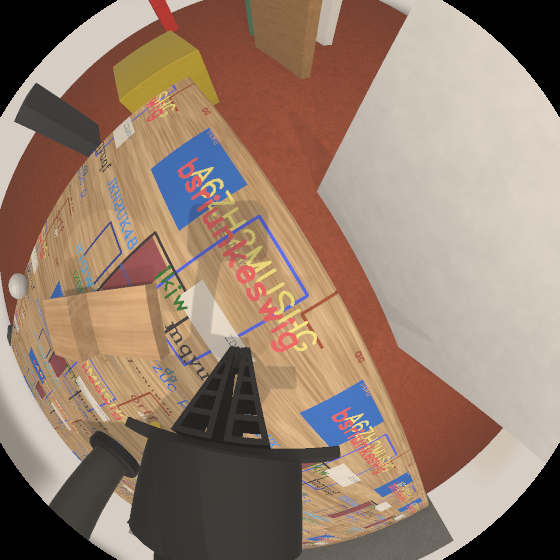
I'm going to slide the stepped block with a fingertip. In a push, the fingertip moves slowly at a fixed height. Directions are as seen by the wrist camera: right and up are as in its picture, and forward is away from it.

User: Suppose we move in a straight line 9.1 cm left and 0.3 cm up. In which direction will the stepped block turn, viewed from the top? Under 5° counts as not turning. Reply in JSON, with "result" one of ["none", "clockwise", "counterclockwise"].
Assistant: {"result": "none"}

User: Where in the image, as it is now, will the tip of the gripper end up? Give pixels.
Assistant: [128, 334]

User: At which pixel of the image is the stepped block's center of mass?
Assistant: [86, 324]
